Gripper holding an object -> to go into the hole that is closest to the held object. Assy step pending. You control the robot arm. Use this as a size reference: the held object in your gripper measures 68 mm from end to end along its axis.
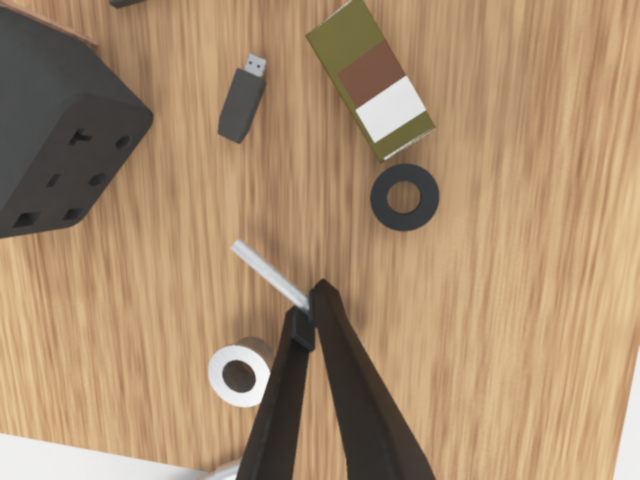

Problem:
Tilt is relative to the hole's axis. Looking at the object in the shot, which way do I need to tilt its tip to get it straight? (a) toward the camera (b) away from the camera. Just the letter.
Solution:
a

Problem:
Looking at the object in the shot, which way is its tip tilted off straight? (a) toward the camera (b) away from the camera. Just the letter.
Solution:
b
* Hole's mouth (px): [123, 143]
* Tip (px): [235, 243]
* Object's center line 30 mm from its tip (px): [289, 290]
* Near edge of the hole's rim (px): [120, 139]
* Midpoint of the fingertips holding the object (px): [312, 303]
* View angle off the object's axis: 78.3°
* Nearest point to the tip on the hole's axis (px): [228, 250]
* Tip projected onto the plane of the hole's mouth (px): [131, 136]
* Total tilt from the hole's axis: 5.3°
